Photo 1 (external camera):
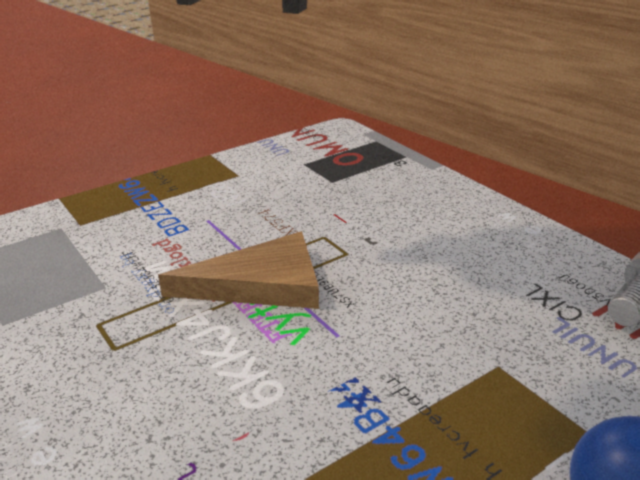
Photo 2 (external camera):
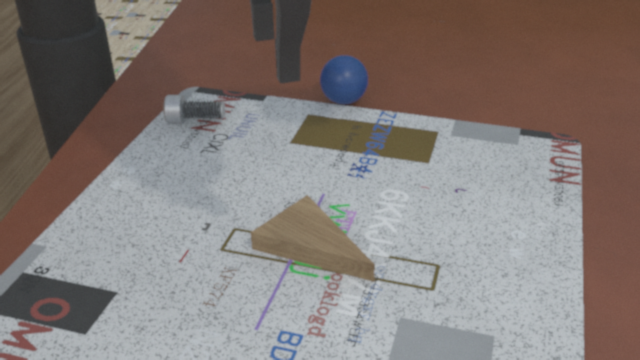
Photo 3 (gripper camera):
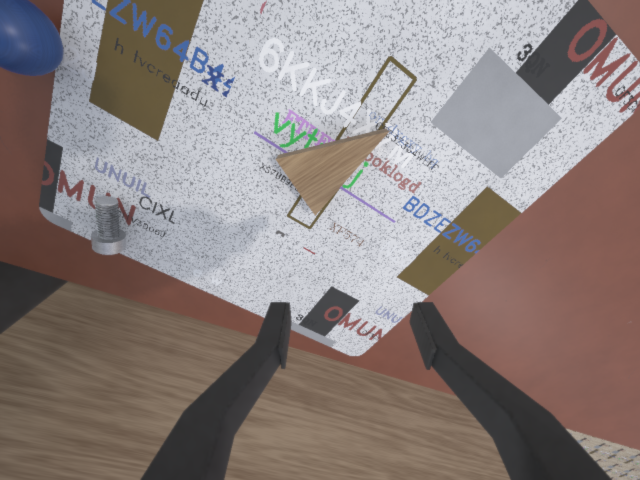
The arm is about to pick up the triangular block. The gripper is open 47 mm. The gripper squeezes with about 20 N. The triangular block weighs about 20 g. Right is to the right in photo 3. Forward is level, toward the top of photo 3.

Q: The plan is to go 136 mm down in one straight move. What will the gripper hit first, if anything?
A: The triangular block
